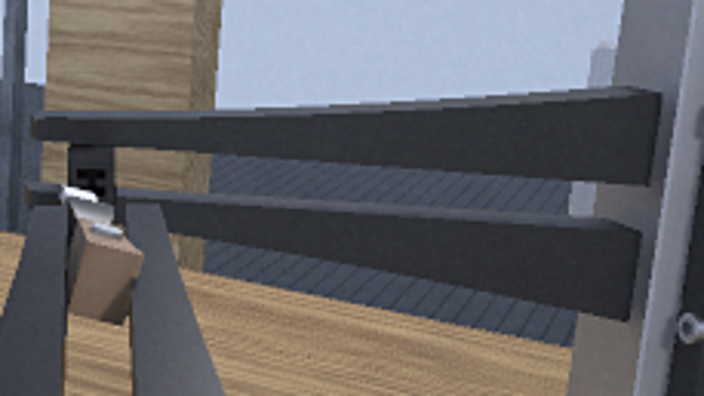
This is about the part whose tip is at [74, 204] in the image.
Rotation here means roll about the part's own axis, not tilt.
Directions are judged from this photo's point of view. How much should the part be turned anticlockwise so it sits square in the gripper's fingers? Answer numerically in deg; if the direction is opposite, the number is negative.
16
